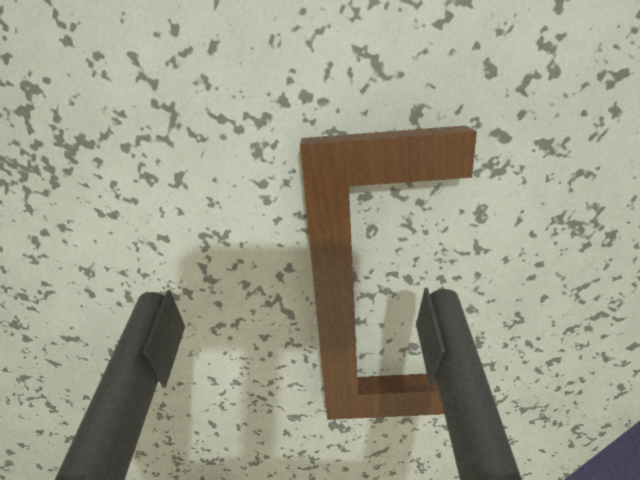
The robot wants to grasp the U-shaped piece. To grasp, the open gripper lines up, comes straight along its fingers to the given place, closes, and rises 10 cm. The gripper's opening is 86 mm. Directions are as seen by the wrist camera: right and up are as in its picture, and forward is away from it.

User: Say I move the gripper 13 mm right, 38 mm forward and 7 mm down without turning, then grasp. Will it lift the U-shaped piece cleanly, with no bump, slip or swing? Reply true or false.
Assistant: true

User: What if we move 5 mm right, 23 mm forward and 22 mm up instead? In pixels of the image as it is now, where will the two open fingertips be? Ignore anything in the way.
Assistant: (210, 246) and (416, 244)

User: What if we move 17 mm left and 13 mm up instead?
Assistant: (130, 273) and (371, 270)

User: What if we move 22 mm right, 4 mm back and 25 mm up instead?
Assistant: (238, 239) and (486, 236)

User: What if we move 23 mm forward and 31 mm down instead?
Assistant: (199, 372) and (406, 370)
